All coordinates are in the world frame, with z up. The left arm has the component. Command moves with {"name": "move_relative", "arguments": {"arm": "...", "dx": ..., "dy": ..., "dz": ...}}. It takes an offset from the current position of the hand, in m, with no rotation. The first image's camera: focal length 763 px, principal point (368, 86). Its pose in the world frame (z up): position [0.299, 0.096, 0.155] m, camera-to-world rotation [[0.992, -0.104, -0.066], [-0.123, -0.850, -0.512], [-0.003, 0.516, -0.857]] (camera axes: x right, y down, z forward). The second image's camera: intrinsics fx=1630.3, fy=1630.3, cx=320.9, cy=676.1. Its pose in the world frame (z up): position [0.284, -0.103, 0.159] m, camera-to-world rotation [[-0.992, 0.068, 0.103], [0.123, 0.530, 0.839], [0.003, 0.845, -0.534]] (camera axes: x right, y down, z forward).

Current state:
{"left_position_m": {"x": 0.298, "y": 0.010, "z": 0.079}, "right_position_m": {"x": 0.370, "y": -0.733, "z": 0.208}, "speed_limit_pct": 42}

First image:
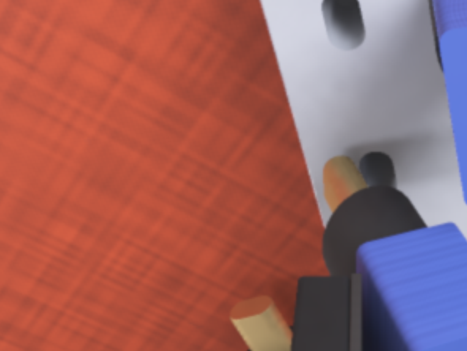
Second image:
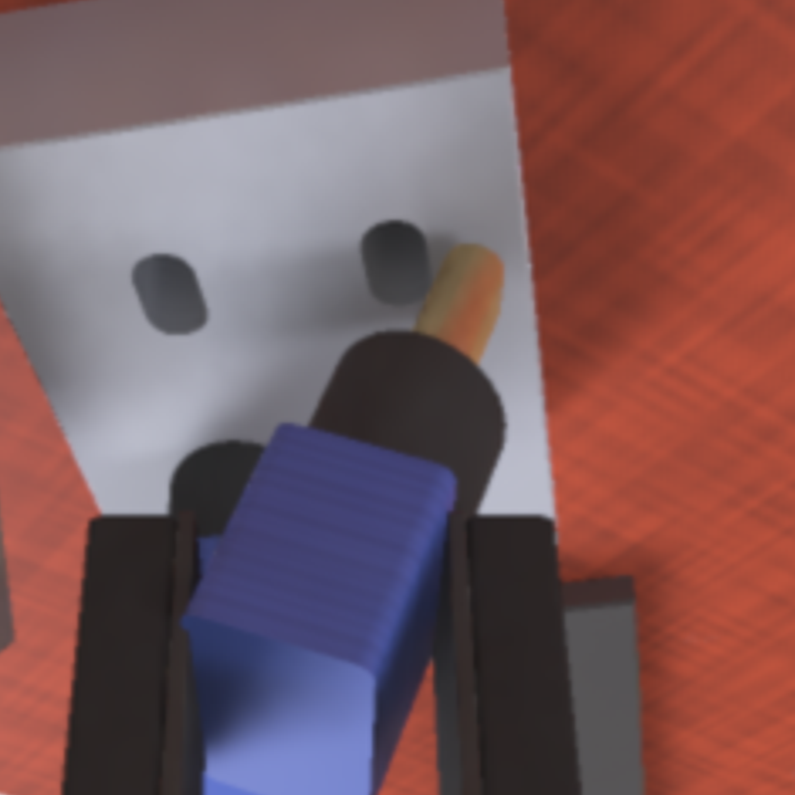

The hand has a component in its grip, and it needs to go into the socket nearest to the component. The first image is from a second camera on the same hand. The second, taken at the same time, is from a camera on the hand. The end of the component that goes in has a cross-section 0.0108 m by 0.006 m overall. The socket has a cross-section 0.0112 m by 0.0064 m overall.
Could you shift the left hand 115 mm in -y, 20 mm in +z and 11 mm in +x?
{"name": "move_relative", "arguments": {"arm": "left", "dx": 0.011, "dy": -0.115, "dz": 0.020}}
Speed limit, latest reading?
42%
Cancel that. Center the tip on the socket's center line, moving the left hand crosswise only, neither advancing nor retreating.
{"name": "move_relative", "arguments": {"arm": "left", "dx": 0.007, "dy": -0.002, "dz": 0.000}}
